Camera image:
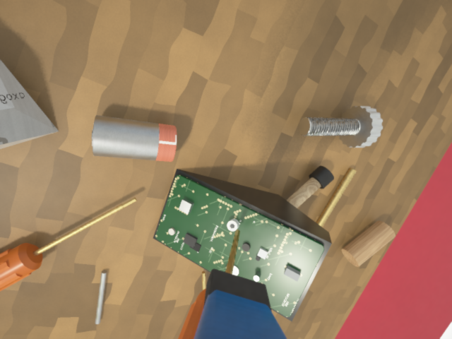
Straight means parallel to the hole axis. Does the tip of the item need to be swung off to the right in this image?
Yes.
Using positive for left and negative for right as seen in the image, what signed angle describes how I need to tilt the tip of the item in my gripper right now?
-11.7°
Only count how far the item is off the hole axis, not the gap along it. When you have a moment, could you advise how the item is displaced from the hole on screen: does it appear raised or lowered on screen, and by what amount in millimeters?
Lowered, 2 mm
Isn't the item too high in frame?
No
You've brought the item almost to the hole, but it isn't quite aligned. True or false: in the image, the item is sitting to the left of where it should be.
False
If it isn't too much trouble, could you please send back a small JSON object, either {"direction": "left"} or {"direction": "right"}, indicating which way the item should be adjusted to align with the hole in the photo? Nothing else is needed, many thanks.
{"direction": "left"}
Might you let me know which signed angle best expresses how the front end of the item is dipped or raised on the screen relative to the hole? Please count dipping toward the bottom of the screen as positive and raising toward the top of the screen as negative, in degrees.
-2.6°
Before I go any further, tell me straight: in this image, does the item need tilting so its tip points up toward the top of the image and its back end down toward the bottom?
No
